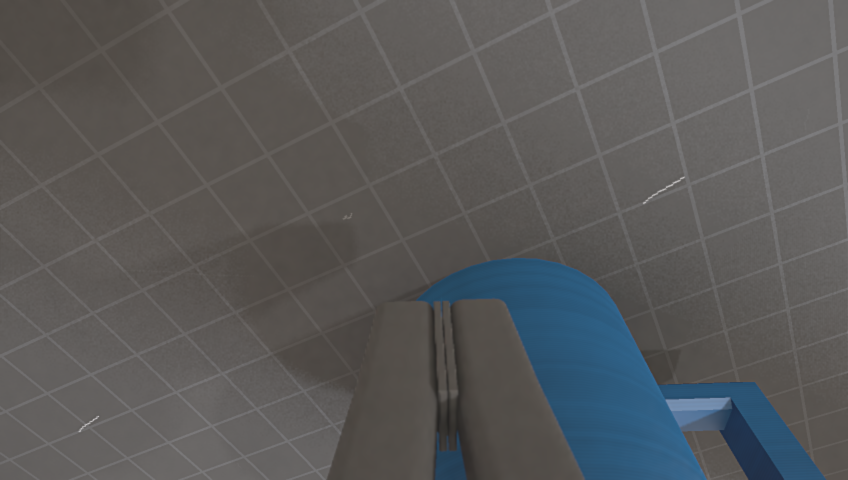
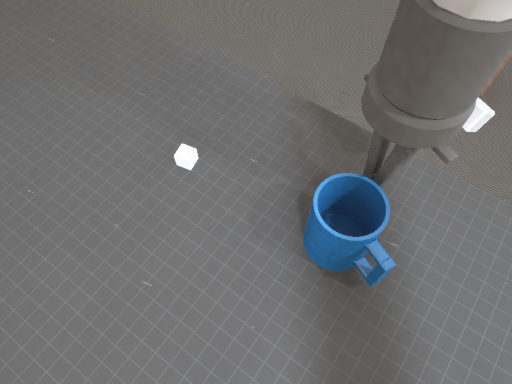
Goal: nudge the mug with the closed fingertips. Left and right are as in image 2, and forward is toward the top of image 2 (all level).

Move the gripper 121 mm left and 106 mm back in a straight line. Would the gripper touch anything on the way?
Yes
